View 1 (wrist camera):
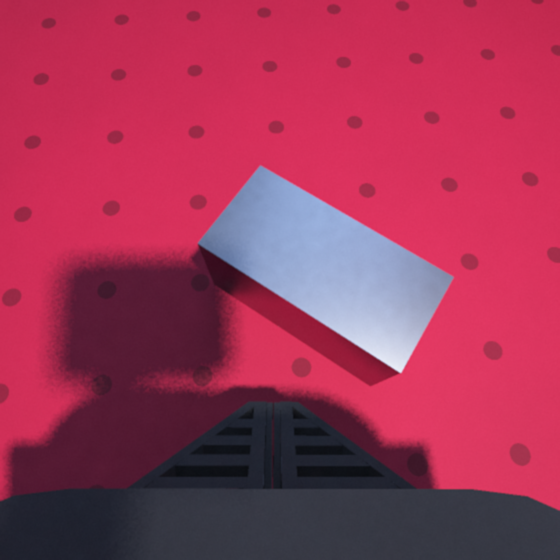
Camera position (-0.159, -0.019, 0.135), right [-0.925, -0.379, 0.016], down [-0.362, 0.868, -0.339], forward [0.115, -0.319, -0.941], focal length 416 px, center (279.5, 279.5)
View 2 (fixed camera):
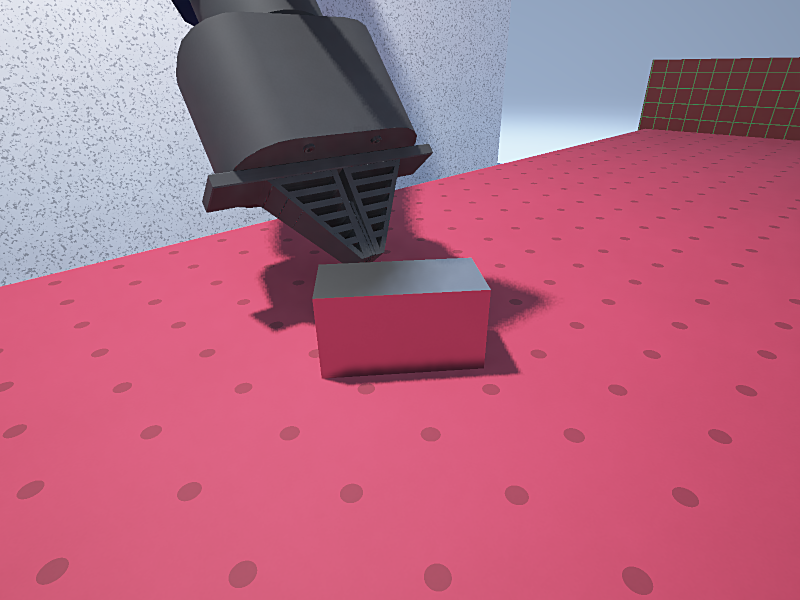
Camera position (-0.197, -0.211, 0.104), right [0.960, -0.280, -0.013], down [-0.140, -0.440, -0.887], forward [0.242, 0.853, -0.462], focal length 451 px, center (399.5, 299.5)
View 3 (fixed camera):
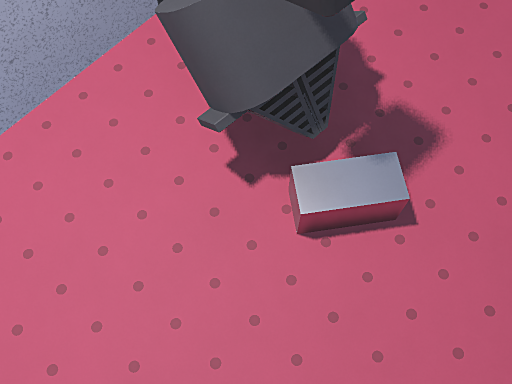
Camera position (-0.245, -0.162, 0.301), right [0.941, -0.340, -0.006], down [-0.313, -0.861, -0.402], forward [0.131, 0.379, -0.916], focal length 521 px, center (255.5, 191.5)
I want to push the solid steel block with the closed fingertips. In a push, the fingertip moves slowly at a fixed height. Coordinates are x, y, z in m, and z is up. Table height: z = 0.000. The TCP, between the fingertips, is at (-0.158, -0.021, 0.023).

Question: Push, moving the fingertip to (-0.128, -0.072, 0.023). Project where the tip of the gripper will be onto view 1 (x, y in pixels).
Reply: (244, 218)

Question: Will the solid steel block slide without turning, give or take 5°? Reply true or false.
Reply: false
